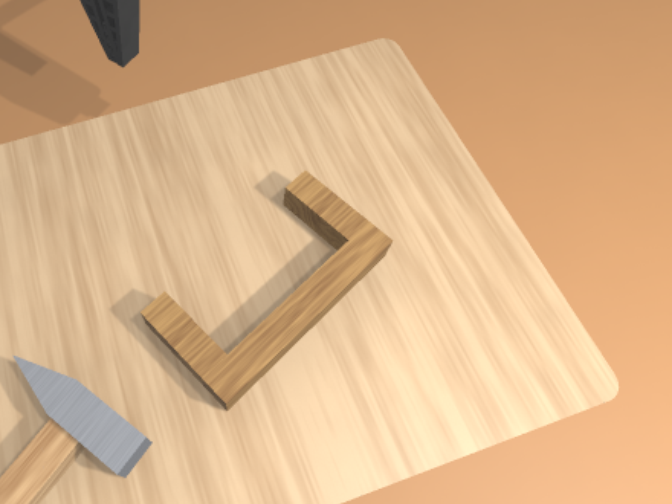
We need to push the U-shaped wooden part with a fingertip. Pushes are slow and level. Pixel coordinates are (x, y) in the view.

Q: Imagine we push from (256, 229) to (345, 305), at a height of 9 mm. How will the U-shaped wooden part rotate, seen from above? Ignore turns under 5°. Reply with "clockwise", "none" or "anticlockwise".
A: clockwise
